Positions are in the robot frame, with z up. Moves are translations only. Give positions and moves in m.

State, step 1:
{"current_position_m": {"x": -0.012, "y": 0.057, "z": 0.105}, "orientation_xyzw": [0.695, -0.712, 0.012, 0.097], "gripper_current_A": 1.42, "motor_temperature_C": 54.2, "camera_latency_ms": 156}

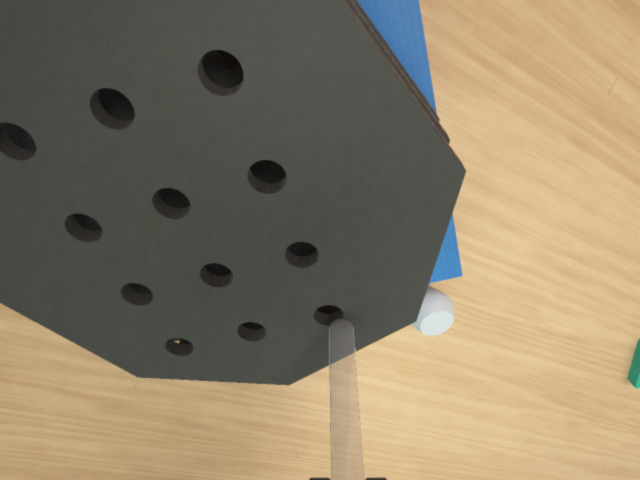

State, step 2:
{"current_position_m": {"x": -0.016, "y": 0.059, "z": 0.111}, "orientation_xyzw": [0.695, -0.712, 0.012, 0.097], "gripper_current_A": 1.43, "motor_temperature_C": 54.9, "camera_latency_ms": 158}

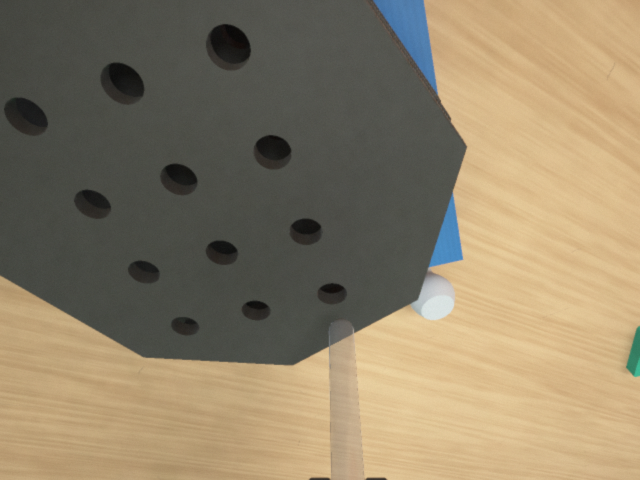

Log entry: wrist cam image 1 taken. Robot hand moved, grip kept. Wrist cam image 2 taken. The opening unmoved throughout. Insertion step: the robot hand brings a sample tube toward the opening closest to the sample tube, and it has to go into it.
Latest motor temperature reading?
54.9 C
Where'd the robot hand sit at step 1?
{"x": -0.012, "y": 0.057, "z": 0.105}
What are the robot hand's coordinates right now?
{"x": -0.016, "y": 0.059, "z": 0.111}
